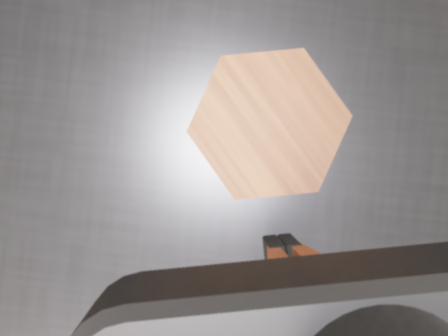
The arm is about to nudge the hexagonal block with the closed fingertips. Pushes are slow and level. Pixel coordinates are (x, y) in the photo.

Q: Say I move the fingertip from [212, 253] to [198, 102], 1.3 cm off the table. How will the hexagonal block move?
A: It slides, and turns clockwise by about 25° (seen from above).
